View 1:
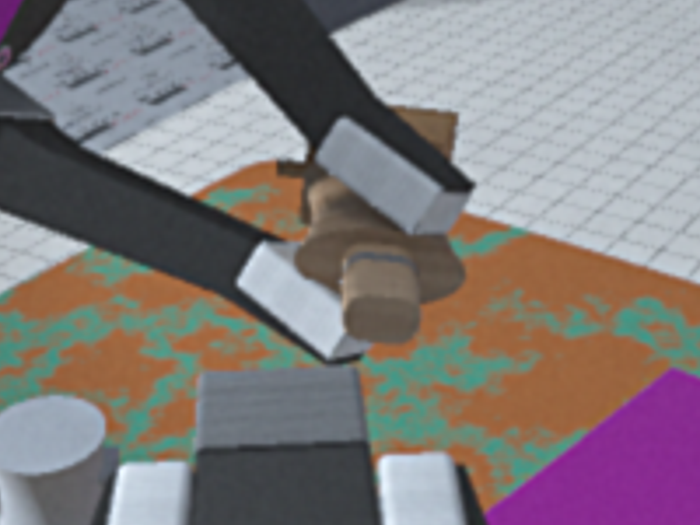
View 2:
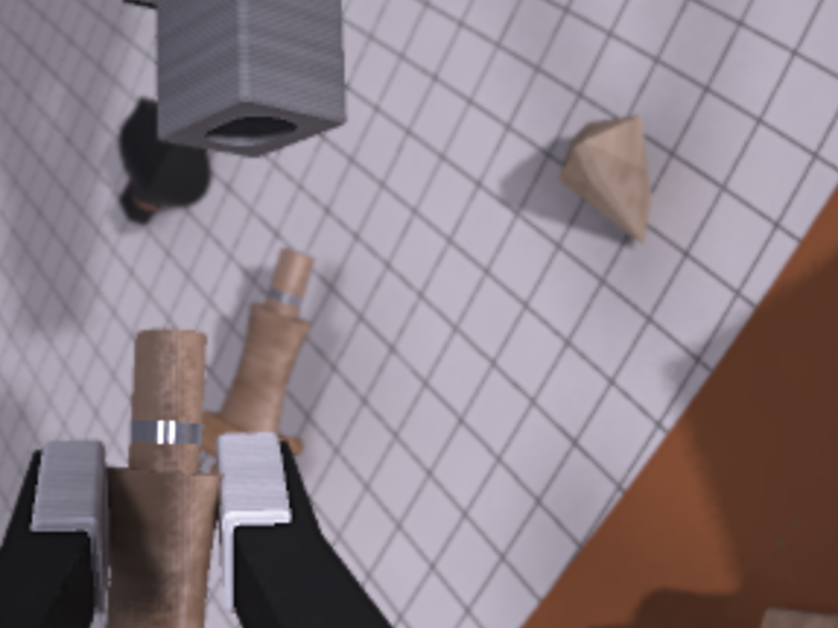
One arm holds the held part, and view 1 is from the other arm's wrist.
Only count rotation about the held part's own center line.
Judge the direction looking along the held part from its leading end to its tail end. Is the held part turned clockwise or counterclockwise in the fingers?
counterclockwise

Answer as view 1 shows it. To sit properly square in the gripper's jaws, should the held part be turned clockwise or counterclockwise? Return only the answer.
clockwise

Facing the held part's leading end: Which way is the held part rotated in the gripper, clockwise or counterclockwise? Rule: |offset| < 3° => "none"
counterclockwise
